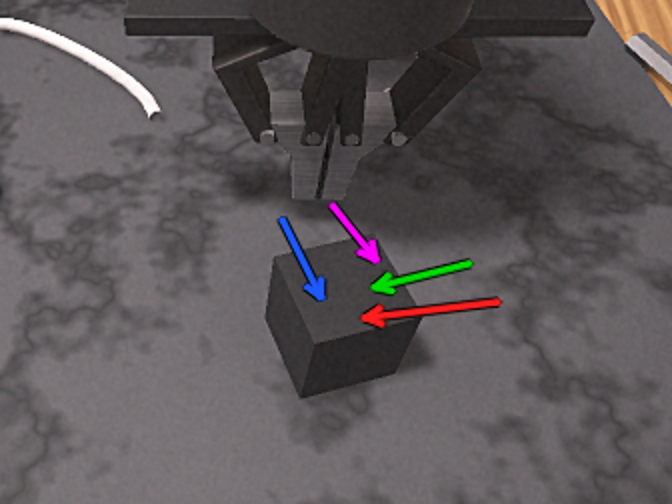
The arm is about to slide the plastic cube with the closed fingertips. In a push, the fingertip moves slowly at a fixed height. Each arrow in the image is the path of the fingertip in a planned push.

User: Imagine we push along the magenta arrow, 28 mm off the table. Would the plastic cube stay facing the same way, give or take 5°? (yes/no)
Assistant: no
